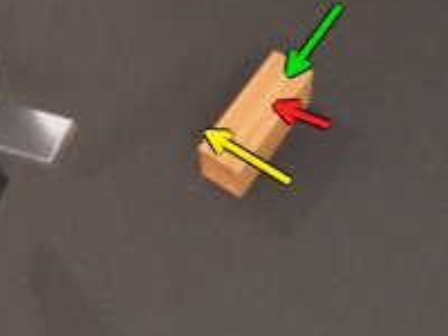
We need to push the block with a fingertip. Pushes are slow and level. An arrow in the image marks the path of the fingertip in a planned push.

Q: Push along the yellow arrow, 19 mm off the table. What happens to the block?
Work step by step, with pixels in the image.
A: The push goes from [287, 180] to [209, 133].
In the image, it goes mostly left.
The center of mass is at [257, 123].
The push's line passes below the center of mass.
Pushing left, below the center of mass, turns it clockwise.
Answer: It slides, and turns clockwise by about 50° (seen from above).
